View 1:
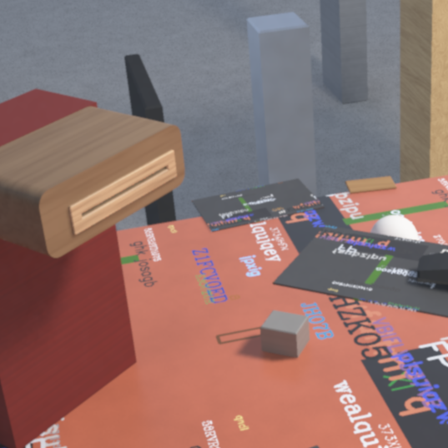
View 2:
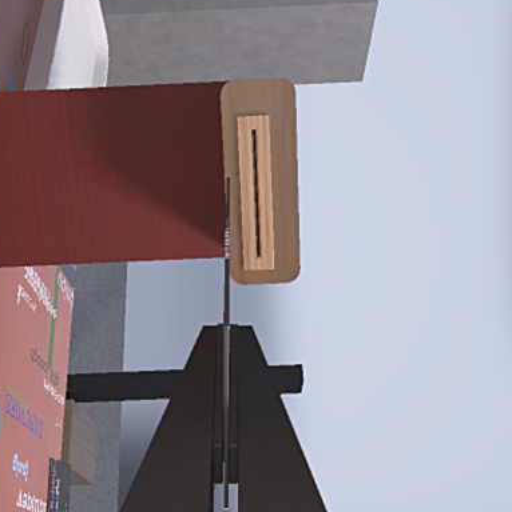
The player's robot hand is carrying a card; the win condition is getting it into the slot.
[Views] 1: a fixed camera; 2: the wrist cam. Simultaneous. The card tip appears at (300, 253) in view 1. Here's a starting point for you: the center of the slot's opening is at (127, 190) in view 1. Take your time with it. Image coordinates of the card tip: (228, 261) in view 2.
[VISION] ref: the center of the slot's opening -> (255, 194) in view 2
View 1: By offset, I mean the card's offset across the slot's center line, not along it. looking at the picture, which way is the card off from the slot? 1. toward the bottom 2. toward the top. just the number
1
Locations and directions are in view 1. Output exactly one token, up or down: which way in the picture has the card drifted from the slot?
down
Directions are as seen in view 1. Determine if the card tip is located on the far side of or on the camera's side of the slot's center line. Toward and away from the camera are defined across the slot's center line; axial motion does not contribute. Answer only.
far side
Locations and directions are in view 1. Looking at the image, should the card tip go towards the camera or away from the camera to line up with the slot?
towards
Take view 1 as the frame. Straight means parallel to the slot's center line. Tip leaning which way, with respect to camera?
Toward the camera.
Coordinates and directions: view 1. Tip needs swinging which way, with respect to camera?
Away from the camera.
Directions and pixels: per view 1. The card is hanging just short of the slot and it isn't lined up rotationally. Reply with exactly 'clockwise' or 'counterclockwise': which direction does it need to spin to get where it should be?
counterclockwise
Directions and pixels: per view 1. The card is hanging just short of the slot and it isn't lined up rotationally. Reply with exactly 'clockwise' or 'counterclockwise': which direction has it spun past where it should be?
clockwise
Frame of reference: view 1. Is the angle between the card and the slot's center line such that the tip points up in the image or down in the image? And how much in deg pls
down, 5.8°
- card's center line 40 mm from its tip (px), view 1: (395, 269)
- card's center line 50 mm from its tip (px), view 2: (227, 348)
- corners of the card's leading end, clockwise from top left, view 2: (226, 181), (229, 181), (229, 334), (227, 334)
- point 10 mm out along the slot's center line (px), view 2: (256, 198)
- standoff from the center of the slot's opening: 86.9 mm
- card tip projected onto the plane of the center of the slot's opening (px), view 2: (230, 212)
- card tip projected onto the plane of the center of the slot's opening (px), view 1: (141, 206)
